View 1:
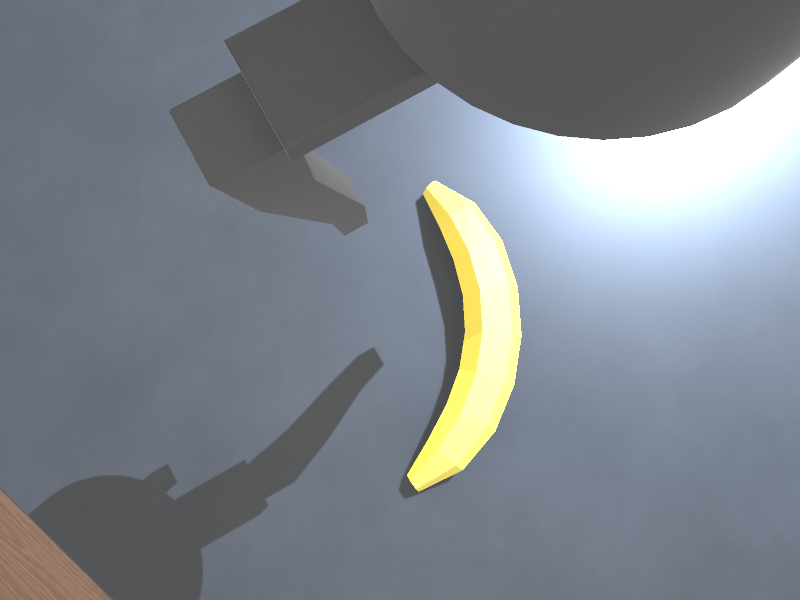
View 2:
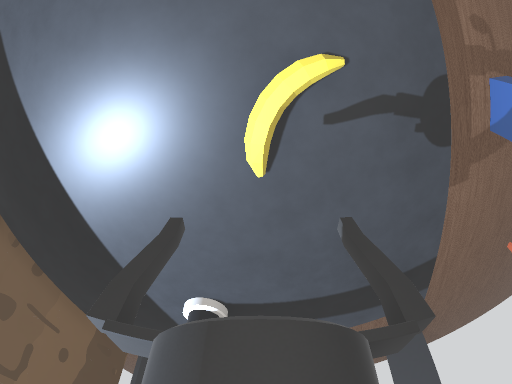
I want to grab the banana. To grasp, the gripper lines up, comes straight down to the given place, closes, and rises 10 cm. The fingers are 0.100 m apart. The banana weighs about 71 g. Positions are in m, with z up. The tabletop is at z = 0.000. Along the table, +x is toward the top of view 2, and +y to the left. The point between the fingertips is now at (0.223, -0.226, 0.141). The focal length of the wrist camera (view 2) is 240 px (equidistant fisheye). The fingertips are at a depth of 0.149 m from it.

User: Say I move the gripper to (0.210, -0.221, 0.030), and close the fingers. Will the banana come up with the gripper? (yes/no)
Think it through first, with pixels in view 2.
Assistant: Open fingertips: (209, 170) and (303, 170)
Their height above the table: 0.030 m
Way in: clear.
Between the pads: nothing. They close 0.009 m short of it.
Answer: no

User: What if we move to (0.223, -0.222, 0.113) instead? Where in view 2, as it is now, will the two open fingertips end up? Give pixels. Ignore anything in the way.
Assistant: (189, 200) and (324, 200)

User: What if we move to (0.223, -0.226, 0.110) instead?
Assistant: (194, 199) and (327, 198)
